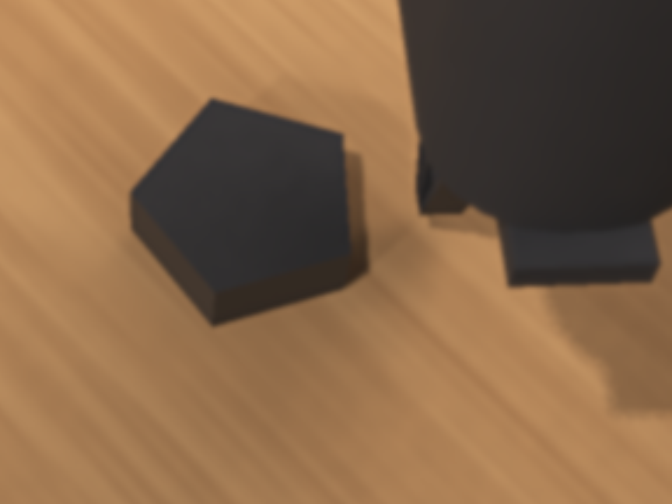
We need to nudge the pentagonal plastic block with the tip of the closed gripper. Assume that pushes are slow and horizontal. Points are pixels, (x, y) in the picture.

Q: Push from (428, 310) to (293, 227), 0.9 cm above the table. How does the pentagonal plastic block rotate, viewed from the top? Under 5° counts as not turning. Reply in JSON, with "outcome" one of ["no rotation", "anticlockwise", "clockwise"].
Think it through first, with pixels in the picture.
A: In the picture, it goes mostly left.
The center of mass is at (248, 210). Projected to the push's height, it's at (248, 205).
The push's line passes through the center of mass.
Pushing left, through the center of mass, slides it with almost no turn.
Answer: {"outcome": "no rotation"}
